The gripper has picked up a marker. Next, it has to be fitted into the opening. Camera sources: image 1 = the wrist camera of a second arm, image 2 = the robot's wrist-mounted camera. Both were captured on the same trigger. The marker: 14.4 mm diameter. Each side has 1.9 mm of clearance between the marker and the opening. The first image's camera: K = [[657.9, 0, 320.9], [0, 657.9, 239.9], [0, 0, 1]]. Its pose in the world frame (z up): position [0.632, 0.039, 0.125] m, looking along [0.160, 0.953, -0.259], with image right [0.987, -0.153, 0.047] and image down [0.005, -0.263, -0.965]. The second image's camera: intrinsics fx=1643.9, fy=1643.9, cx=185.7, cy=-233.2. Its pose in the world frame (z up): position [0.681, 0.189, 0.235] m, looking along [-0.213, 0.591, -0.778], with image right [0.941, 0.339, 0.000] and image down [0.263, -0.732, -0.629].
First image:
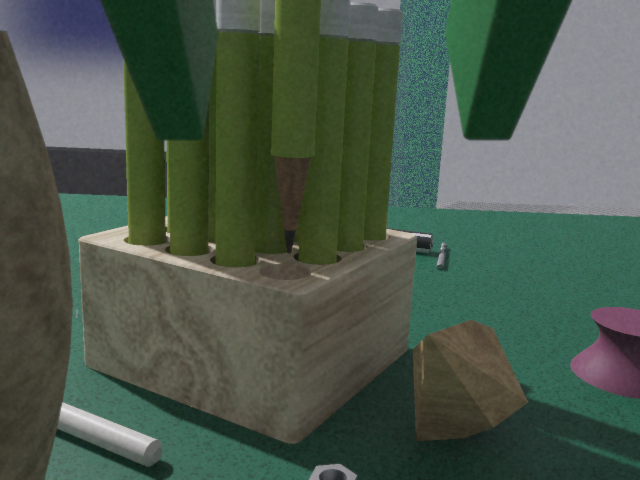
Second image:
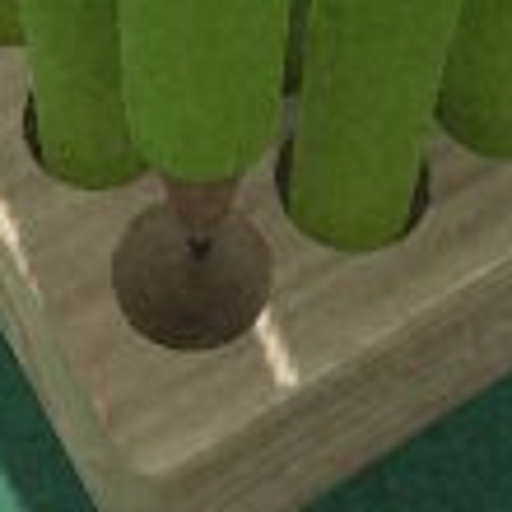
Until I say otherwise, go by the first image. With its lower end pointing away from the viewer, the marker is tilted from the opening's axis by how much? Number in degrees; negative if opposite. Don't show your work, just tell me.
0
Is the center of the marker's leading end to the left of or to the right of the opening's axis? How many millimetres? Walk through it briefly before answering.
Lower end at (289, 252), opening at (285, 271)
Gap along the axis ≈ 7.0 mm
Pushed straight in, it lands at (288, 272)
Its miss has a component of 3.2 px to the right
Scale that way ≈ 2.86 px/mm
Offset = 3.2 / 2.86 = 1.1 mm
Answer: 1.1 mm right
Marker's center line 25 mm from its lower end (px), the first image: (291, 181)
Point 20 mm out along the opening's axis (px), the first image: (287, 215)
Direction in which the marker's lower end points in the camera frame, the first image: [-0.05, 0.96, 0.26]
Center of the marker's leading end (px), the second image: (199, 254)
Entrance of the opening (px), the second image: (192, 271)
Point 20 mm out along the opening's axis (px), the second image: (192, 196)
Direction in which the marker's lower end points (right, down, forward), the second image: [0.00, 0.63, 0.78]
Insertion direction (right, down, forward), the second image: [0.00, 0.63, 0.78]
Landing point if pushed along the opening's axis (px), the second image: (199, 278)
